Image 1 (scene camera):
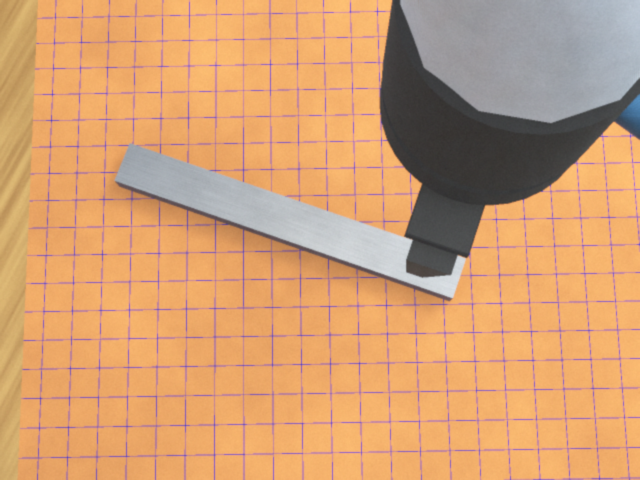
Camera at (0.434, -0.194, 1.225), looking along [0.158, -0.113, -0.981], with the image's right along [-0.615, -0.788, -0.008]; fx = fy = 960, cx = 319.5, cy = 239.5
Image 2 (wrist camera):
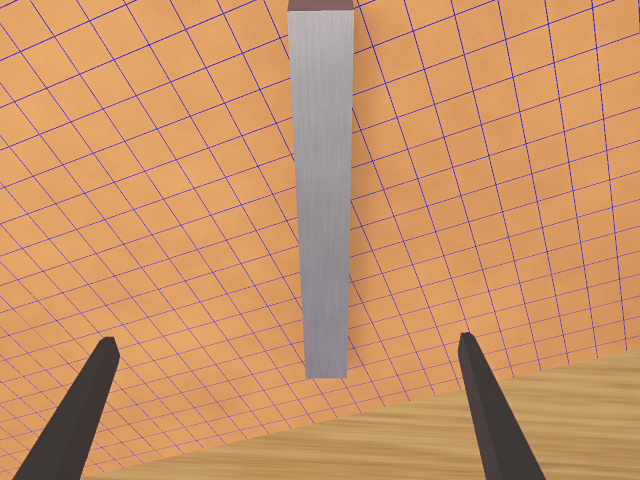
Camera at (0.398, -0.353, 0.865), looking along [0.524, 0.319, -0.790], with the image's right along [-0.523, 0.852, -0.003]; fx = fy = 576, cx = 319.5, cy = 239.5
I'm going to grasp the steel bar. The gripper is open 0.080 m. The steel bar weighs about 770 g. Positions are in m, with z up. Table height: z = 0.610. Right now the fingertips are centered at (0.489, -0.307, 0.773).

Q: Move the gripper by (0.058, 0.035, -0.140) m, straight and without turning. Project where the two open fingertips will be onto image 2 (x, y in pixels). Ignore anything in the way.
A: (224, 224) and (385, 222)

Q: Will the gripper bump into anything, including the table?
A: No
